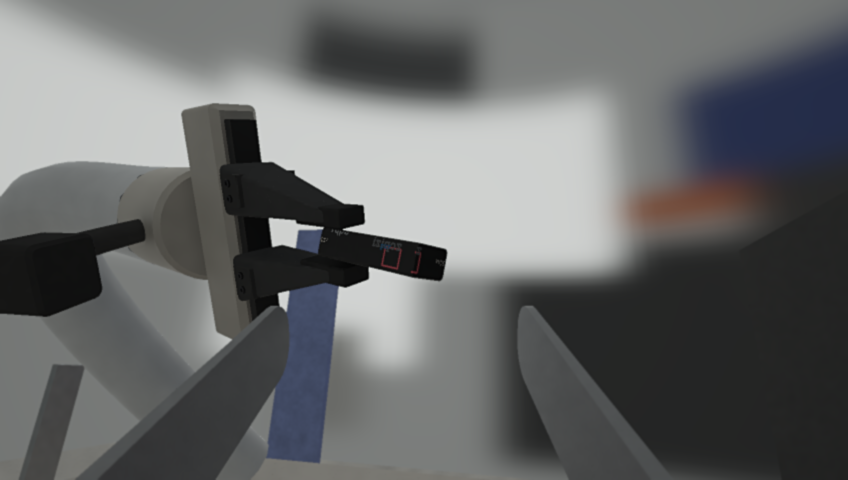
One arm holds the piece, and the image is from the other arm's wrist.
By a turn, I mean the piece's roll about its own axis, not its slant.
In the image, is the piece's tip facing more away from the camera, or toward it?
toward
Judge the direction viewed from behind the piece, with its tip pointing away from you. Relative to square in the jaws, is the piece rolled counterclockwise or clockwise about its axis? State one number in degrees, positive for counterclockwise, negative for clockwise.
20
